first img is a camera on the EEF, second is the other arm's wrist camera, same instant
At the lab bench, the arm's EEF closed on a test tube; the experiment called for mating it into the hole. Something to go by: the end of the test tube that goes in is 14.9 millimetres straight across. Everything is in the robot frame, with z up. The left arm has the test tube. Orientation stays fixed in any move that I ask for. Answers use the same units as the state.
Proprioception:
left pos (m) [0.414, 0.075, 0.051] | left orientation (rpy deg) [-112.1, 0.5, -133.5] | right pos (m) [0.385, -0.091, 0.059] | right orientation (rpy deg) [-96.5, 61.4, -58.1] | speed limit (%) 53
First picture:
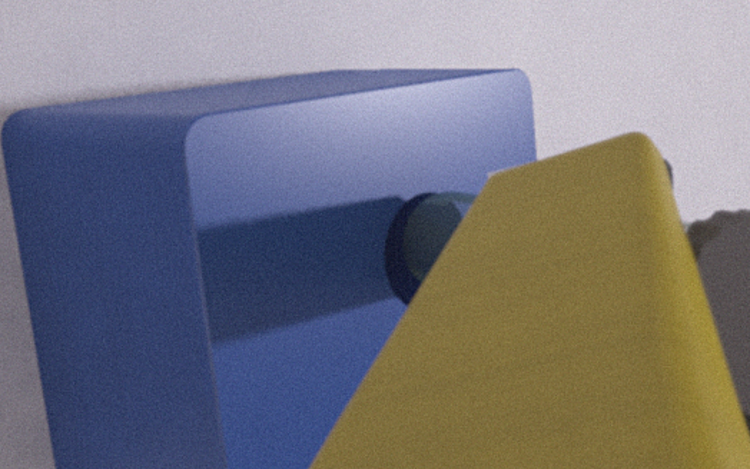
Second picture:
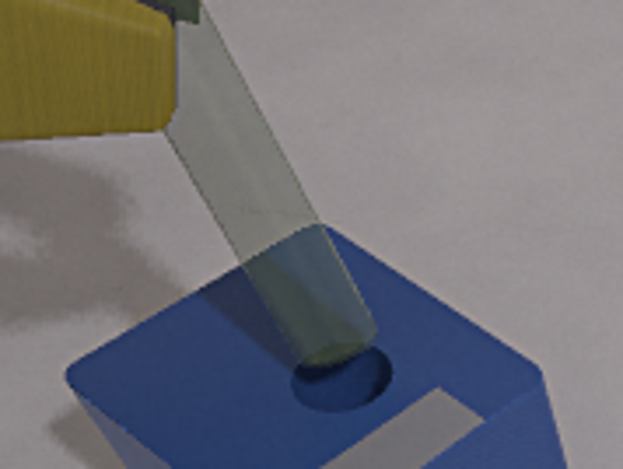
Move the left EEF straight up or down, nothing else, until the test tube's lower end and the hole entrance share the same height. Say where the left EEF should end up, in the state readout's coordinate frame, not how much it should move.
[0.414, 0.075, 0.046]
